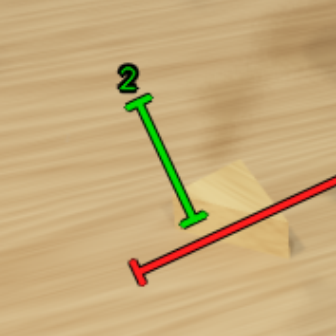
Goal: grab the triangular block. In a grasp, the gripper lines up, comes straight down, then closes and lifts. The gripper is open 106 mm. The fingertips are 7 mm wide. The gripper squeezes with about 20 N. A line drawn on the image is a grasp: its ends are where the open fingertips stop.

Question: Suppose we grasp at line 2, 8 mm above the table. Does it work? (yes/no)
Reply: no
